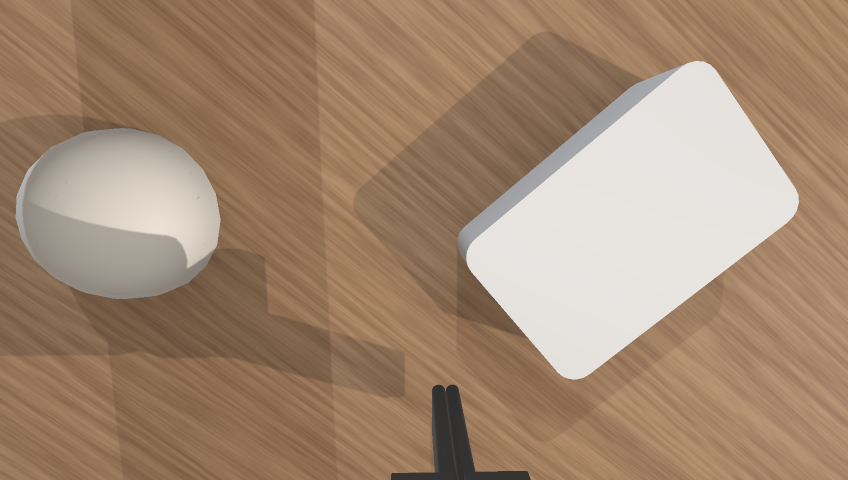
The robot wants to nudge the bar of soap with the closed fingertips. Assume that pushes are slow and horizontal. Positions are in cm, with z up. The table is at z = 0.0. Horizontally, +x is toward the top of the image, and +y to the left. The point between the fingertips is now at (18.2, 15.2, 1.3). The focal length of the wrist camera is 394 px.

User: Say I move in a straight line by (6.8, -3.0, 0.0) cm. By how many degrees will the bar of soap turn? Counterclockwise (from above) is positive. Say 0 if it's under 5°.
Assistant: -28

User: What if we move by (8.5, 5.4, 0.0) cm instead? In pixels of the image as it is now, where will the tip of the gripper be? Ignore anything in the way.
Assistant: (266, 152)
